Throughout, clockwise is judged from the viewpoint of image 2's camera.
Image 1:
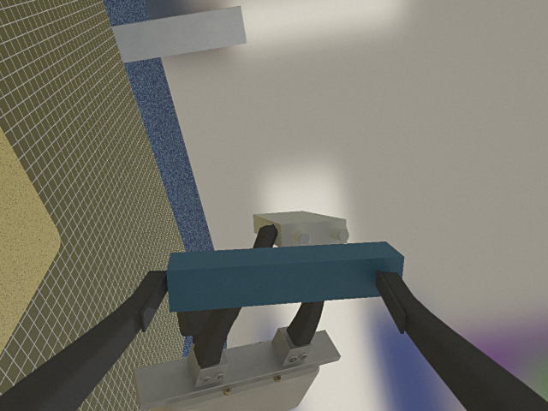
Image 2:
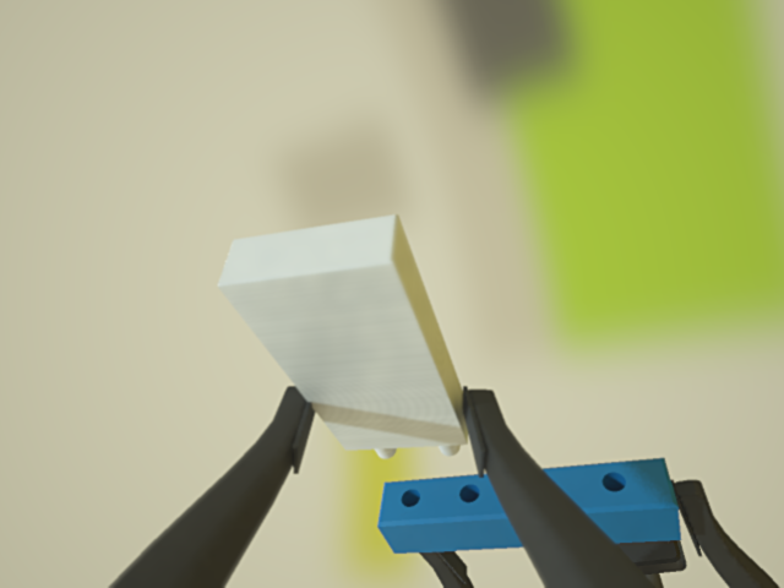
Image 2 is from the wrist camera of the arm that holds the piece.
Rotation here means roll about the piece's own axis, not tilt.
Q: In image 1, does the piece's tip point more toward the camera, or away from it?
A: Toward
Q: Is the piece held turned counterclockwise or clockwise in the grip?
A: Clockwise
